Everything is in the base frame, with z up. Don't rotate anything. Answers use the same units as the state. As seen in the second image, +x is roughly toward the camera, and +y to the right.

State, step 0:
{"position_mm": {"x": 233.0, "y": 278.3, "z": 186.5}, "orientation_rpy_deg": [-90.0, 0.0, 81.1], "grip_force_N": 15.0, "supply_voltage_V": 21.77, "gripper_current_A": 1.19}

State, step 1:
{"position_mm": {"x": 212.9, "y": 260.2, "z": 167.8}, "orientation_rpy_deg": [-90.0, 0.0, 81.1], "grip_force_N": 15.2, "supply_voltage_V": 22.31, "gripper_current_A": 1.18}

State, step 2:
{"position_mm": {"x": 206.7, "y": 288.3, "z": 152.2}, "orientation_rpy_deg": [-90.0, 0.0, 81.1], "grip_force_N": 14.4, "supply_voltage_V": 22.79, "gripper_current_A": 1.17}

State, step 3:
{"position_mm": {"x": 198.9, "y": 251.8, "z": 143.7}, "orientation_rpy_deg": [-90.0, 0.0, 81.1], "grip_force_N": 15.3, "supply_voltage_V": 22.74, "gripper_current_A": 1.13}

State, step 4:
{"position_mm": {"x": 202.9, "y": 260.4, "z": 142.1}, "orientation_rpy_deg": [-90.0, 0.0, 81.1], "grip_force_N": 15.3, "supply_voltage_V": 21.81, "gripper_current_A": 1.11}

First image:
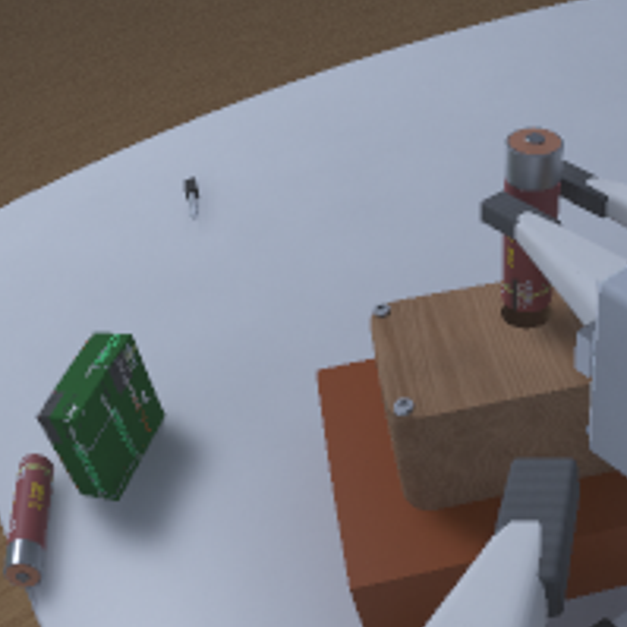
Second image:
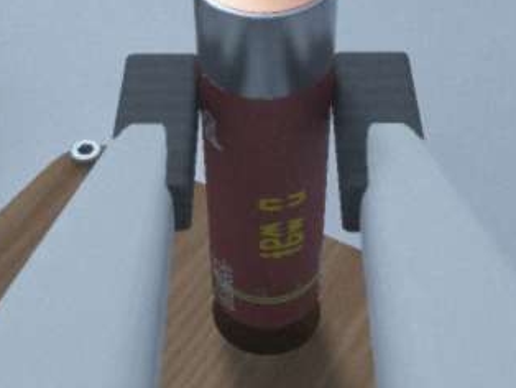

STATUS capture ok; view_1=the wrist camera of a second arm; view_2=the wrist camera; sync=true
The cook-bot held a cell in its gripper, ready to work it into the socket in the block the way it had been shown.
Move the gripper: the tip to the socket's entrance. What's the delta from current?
{"x": -0.2, "y": 0.0, "z": -7.4}

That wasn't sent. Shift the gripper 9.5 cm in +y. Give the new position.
{"x": 202.9, "y": 355.4, "z": 142.1}
